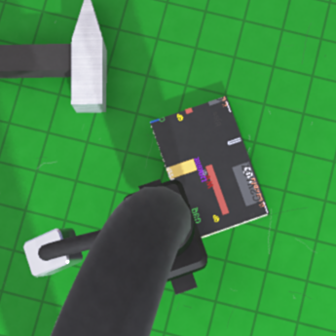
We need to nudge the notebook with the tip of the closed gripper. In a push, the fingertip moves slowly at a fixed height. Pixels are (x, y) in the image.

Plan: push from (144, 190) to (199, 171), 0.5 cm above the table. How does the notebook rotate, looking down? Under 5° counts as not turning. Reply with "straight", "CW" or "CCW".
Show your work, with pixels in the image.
In the image, it goes mostly right.
The center of mass is at (209, 168).
The push's line passes through the center of mass.
Pushing right, through the center of mass, slides it with almost no turn.
Answer: straight
